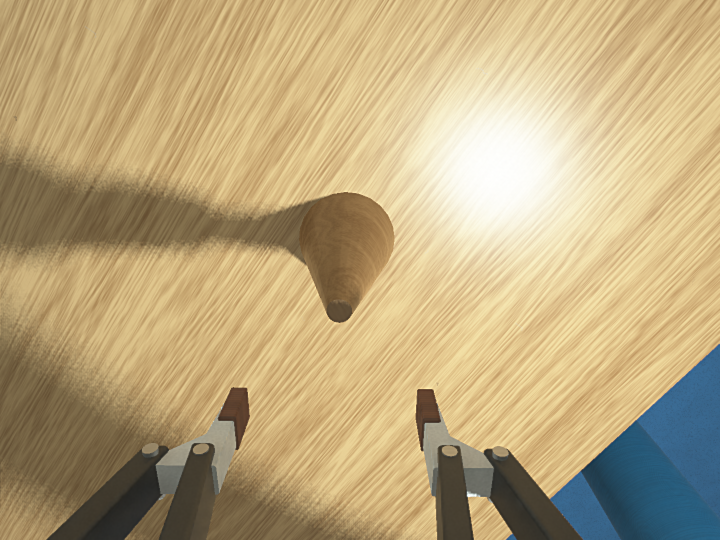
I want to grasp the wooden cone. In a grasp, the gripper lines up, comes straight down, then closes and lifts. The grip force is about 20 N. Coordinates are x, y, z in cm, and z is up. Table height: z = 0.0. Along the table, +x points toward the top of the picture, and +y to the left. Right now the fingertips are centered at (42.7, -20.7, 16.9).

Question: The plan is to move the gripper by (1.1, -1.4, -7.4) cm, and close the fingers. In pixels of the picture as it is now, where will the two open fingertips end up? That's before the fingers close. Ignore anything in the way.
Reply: (306, 296) and (428, 297)

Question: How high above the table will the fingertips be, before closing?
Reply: 9.5 cm

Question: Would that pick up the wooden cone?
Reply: Yes
